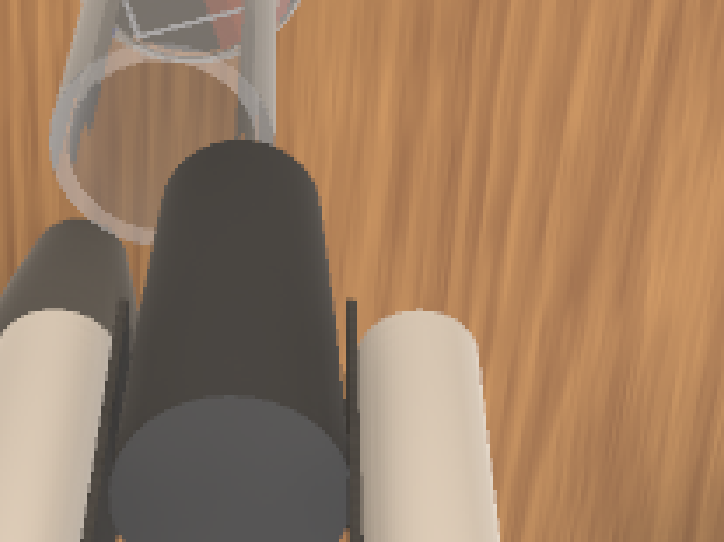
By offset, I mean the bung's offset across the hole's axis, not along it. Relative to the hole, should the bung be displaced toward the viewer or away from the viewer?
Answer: Toward the viewer
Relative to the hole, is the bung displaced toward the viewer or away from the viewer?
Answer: Away from the viewer
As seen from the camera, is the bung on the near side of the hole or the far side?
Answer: far
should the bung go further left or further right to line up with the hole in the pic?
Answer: further left
